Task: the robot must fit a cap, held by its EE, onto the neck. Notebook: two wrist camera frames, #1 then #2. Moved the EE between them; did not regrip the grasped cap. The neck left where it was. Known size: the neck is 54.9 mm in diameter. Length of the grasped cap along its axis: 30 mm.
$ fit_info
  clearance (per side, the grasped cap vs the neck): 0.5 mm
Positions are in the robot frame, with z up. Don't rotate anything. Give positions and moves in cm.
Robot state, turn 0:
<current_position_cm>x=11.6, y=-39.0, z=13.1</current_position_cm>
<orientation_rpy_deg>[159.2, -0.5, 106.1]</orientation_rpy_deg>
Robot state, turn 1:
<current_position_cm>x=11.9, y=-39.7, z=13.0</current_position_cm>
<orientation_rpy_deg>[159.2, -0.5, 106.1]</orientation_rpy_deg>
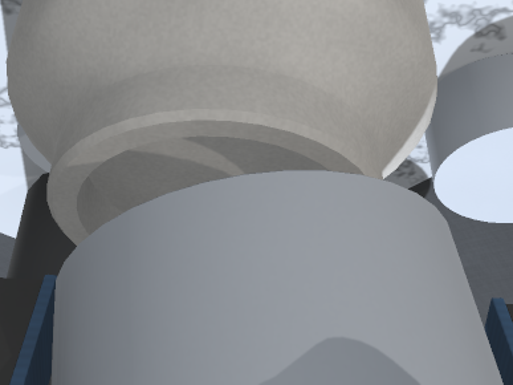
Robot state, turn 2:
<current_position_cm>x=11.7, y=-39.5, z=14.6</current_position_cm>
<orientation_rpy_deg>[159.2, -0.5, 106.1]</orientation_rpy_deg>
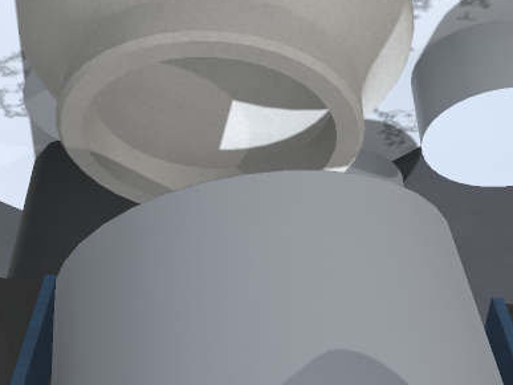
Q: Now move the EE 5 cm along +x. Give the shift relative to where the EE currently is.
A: x=5.0, y=0.0, z=0.0

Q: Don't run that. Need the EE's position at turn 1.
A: x=11.9, y=-39.7, z=13.0

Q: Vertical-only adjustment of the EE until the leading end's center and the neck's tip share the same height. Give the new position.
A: x=11.7, y=-39.5, z=12.0
